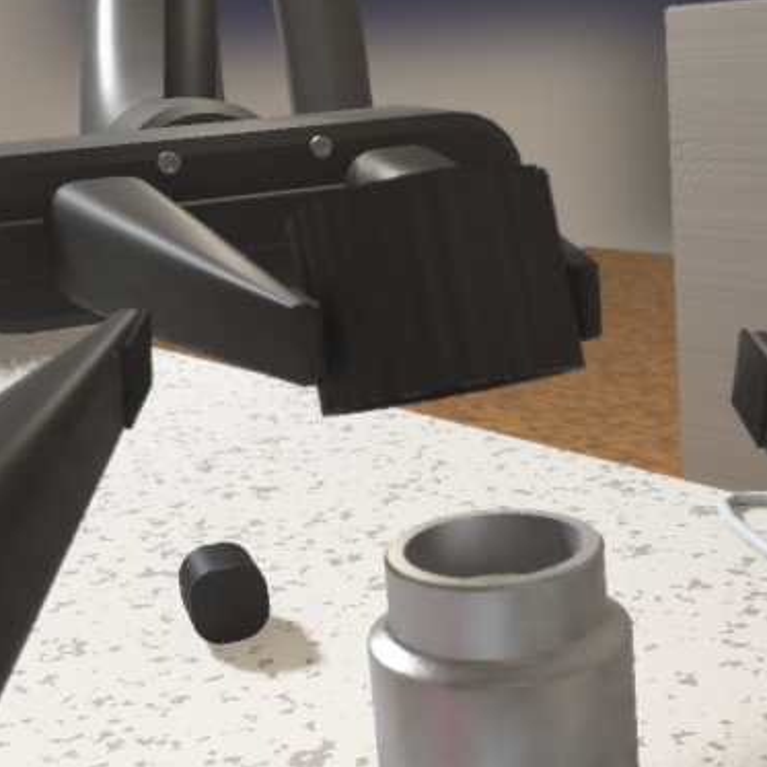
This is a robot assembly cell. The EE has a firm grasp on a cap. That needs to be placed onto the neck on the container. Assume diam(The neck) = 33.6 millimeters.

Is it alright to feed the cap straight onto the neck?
No. Tilt the cap's top 7 degrees right and 16 degrees to the near side, pivoting on its lower end. Move the cap 4 mm right and 6 mm to the far side. Then guide it straight on.
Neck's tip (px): (493, 544)
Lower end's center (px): (454, 392)
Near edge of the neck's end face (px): (497, 584)
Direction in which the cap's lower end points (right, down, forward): [0.19, 0.98, -0.05]
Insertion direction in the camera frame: [0.07, 0.97, 0.23]
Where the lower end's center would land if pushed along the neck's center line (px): (467, 560)
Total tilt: 18 degrees
